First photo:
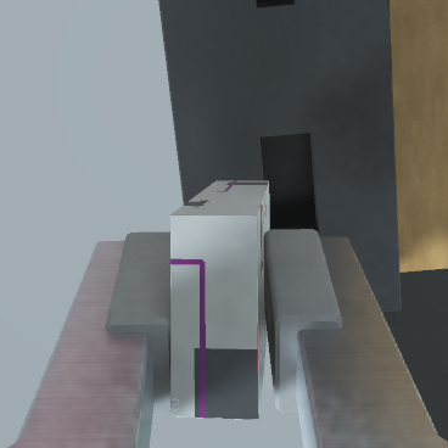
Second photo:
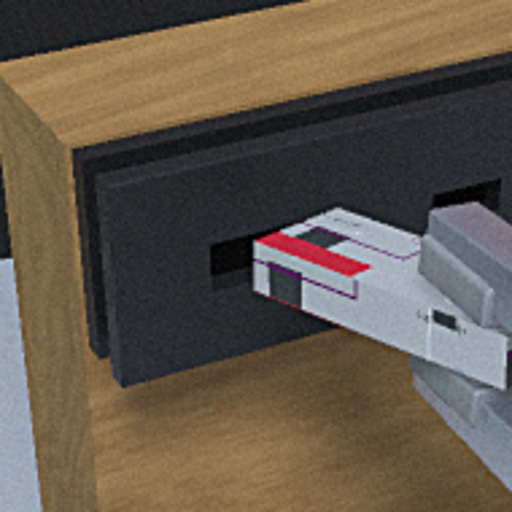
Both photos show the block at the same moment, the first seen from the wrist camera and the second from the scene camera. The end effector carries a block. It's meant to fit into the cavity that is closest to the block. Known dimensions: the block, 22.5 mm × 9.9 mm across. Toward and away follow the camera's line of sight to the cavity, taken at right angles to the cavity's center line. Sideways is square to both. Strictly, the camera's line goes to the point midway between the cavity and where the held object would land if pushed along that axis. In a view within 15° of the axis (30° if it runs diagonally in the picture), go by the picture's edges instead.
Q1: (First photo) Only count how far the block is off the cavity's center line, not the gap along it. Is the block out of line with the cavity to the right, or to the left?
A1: left
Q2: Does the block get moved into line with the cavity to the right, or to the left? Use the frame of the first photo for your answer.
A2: right
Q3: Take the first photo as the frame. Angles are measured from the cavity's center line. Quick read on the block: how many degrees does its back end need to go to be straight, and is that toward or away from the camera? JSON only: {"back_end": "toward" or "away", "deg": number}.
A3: {"back_end": "away", "deg": 20}
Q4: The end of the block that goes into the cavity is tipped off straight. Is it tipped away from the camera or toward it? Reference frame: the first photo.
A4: away
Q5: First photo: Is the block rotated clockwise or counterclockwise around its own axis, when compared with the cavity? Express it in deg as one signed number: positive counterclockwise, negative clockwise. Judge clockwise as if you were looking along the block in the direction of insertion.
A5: -4
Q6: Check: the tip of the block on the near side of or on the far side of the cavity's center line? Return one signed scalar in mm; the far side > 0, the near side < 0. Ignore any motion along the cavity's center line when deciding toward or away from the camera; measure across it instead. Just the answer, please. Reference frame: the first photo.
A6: +1
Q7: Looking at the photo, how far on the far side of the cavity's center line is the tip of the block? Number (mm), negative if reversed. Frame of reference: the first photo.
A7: +1
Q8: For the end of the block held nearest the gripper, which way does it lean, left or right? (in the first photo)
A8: left
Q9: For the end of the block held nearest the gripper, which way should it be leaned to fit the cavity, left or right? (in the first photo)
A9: right
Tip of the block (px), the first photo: x=243, y=241
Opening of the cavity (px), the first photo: x=290, y=187
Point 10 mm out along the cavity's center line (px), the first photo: x=295, y=208
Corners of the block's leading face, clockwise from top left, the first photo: x=216, y=180, x=269, y=180, x=270, y=302, x=217, y=302
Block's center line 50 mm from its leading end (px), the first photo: x=220, y=299
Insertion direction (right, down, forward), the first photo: [0.01, -0.28, 0.96]
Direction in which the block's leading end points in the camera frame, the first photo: [0.10, 0.06, 0.99]
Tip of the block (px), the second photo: x=297, y=248
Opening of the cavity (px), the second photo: x=264, y=254
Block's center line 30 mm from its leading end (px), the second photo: x=419, y=294
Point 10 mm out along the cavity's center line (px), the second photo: x=286, y=276
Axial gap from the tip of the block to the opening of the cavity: 18 mm
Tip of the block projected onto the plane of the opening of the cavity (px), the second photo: x=254, y=208
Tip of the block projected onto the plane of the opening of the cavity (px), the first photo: x=240, y=199
